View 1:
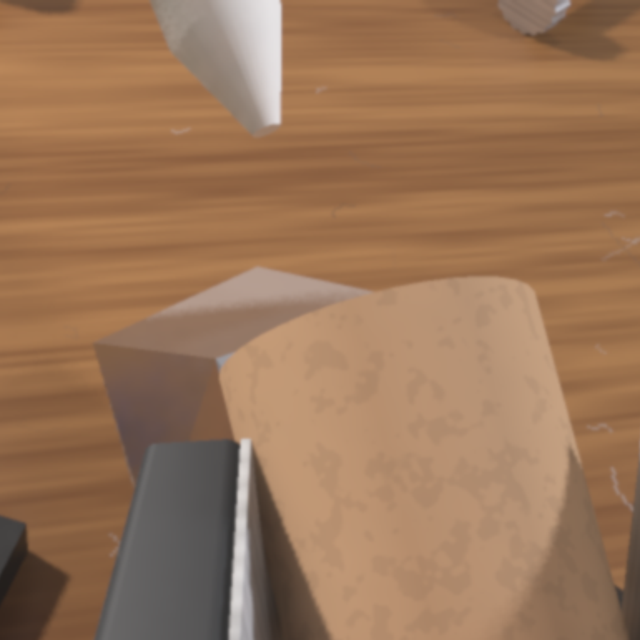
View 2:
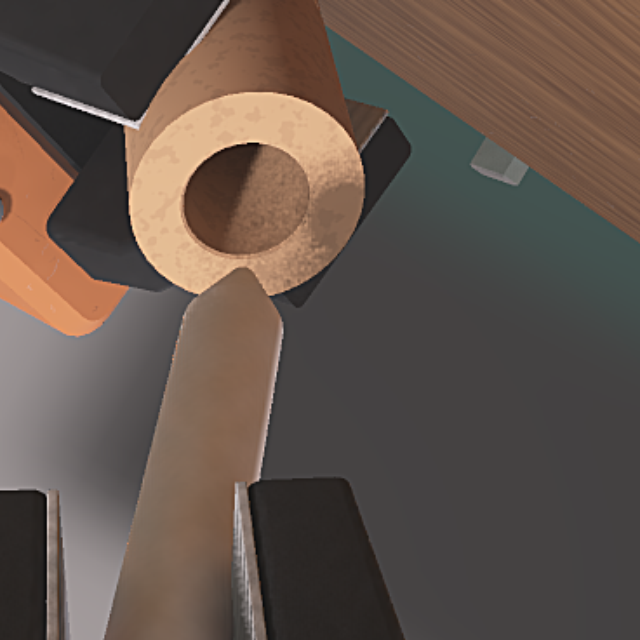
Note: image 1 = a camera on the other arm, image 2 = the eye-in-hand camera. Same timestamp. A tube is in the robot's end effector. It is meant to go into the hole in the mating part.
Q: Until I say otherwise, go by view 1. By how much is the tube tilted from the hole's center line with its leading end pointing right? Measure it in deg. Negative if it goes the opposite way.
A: 7

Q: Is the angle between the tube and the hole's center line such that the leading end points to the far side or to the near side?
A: Far side

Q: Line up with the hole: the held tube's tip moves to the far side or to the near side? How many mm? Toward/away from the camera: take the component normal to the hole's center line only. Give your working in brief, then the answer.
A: View 1: leading end at (266, 130), hole at (378, 341)
View 2: leading end at (242, 277), hole at (246, 202)
Let g be the gap along the axis, d the offset away from view 1's camera, and s the offset to the right in view 1
s ≈ -3.7 mm
In view 1 it looks 15.4 mm out along the axis: 0.97 g - 0.26 d - 0.01 s = 15.4
In view 2 it looks -1.3 mm across the axis (right is positive): 0.92 d + 0.39 s = -1.3
Solving: g = 15.9 mm, d = 0.2 mm
=> Near side, 0.2 mm

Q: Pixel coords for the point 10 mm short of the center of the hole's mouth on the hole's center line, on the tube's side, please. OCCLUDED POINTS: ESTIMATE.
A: (340, 199)

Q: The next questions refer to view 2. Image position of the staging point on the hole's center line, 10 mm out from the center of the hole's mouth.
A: (256, 266)

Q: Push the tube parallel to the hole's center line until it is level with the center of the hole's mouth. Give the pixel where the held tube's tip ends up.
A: (227, 172)

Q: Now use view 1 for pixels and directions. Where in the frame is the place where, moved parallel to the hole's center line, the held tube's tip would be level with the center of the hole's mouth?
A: (325, 356)

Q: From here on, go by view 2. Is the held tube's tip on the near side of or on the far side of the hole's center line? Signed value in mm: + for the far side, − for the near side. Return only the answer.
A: -3.4

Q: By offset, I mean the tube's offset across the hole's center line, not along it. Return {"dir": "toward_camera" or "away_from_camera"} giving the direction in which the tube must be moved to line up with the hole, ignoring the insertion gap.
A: {"dir": "away_from_camera"}
